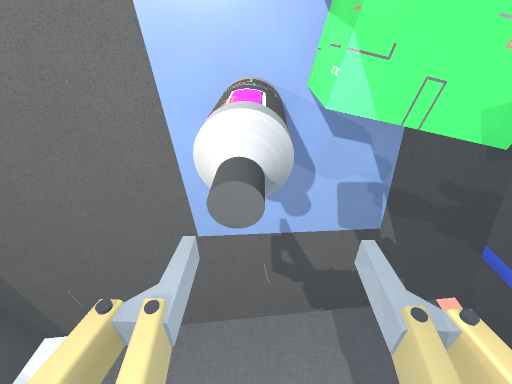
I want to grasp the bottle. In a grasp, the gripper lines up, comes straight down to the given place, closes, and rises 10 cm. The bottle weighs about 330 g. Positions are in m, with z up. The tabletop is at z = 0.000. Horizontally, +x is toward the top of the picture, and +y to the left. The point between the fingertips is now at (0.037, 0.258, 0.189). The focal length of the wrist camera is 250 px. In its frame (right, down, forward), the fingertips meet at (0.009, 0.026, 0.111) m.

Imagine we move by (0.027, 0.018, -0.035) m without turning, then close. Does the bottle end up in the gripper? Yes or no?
No

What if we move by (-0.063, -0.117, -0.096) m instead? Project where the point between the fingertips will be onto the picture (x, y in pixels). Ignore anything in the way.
(401, 223)

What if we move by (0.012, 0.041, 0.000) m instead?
(181, 227)

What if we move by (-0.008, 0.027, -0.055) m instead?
(231, 195)

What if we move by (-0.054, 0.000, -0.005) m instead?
(272, 310)

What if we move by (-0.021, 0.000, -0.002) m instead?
(275, 276)

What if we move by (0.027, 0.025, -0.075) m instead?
(235, 132)

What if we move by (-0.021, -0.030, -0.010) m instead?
(332, 264)
